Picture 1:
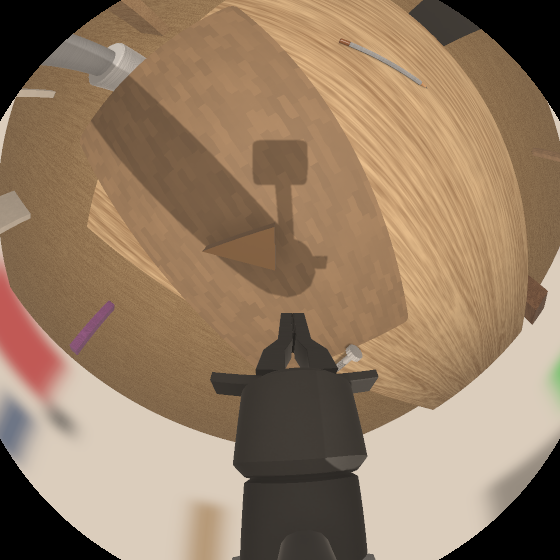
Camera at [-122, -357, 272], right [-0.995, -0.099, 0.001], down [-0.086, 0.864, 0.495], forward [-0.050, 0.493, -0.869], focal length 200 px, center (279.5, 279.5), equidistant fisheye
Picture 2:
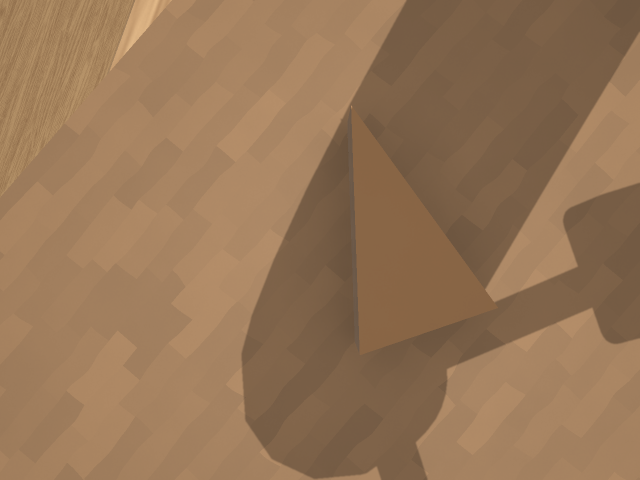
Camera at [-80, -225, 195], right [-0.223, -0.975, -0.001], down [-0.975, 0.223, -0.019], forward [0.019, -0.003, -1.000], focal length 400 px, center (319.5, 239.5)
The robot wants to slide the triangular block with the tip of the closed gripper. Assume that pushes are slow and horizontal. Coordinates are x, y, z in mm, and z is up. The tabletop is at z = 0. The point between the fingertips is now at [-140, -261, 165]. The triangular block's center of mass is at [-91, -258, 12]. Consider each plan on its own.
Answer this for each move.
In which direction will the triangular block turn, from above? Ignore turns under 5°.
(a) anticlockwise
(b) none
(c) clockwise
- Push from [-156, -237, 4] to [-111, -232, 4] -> c
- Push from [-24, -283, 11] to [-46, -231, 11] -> a
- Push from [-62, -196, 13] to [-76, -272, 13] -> c
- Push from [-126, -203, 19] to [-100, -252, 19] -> a
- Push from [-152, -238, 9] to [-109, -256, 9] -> b
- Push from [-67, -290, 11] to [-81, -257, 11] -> a
